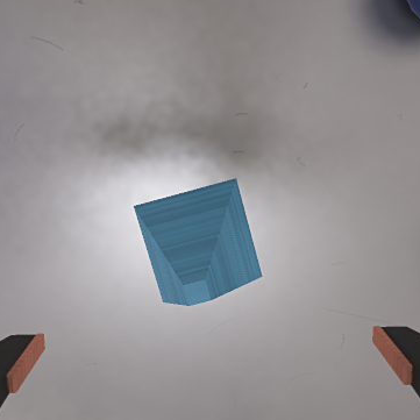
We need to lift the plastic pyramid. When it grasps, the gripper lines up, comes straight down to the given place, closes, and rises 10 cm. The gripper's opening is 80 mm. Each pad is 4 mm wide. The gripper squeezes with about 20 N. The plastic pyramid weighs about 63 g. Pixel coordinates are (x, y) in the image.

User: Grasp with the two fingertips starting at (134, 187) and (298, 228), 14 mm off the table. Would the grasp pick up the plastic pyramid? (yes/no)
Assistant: no
